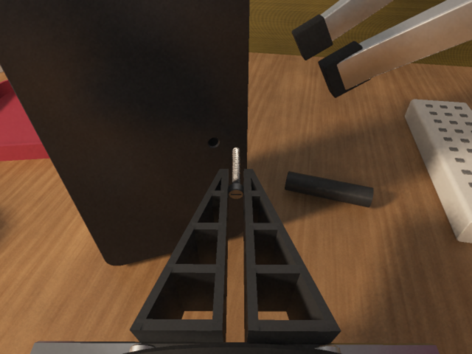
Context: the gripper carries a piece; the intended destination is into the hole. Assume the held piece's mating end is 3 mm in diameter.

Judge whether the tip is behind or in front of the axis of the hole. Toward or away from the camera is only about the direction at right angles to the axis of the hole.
behind
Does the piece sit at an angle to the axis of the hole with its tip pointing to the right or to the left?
right
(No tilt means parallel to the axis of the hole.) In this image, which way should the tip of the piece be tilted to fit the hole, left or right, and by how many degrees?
Left, 18 degrees
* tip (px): (236, 150)
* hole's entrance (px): (213, 142)
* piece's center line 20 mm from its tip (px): (236, 186)
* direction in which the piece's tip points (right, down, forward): [0.00, -0.74, 0.67]
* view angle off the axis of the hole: 37°
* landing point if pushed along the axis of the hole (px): (231, 140)
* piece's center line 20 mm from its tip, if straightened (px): (252, 181)
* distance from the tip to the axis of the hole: 8.0 mm
